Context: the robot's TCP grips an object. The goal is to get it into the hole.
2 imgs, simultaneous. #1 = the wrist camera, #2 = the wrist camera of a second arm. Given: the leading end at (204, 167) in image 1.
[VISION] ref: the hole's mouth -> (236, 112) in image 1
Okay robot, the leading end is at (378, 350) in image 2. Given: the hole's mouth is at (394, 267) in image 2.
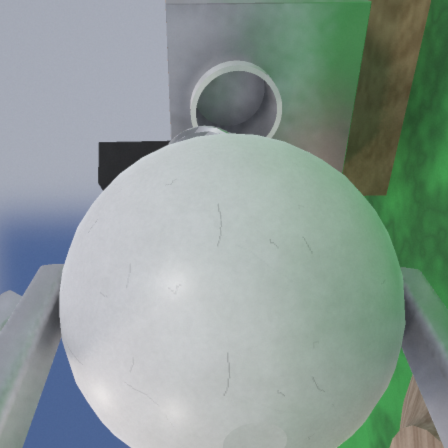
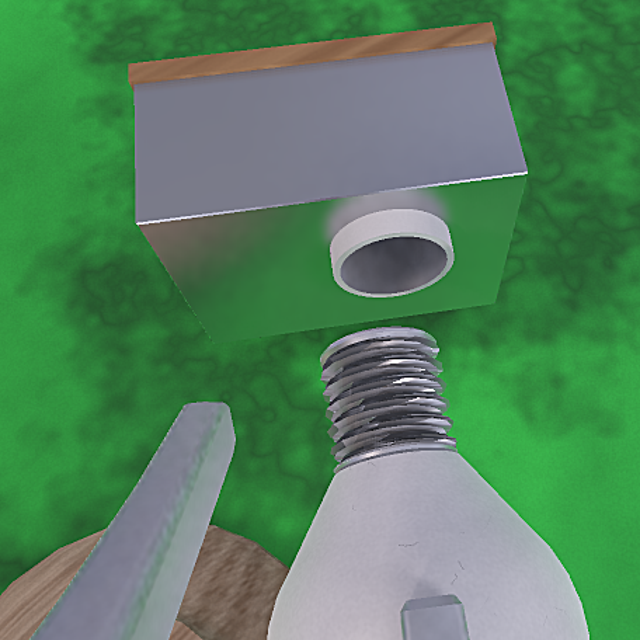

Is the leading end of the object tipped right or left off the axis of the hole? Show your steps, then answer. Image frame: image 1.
Leading end at (204, 167)
50 mm back along its center line: (222, 268)
If it were straight, that would be at (216, 271)
The difference has a component of 6.7 px right
At about 5.08 px/mm, that's 6.7 / 5.08 = 1.3 mm
Its rear end leans asin(1.3 / 50) = 1° that way, so its leading end points left
Answer: left
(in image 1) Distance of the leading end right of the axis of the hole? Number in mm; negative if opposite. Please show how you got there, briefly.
Leading end at (204, 167), hole at (236, 112)
Gap along the axis ≈ 26.6 mm
Pushed straight in, it lands at (200, 135)
Its miss has a component of 40.4 px left
Scale that way ≈ 3.05 px/mm
Offset = 40.4 / 3.05 = 13.2 mm
Answer: -13.2
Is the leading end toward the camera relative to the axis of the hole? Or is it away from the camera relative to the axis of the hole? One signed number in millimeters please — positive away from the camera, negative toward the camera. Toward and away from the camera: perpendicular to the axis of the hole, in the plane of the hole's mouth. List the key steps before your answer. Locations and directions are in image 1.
Image 1: leading end at (204, 167), hole at (236, 112)
Image 2: leading end at (378, 350), hole at (394, 267)
Let g be the gap along the axis, d the offset away from image 1's camera, and s the offset to the right in image 1
s ≈ -13.2 mm
In image 1 it looks 11.0 mm out along the axis: 0.32 g + 0.94 d + 0.12 s = 11.0
In image 2 it looks 16.7 mm out along the axis: 0.86 g + 0.08 d + 0.5 s = 16.7
Solving: g = 26.7 mm, d = 4.3 mm
Answer: 4.3
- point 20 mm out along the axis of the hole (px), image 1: (243, 134)
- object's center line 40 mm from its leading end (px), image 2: (409, 539)
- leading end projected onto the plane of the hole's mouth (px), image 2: (361, 244)
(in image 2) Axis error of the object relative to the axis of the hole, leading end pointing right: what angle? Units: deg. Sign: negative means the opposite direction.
-1
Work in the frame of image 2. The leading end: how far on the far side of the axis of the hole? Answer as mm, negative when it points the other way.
-12.2
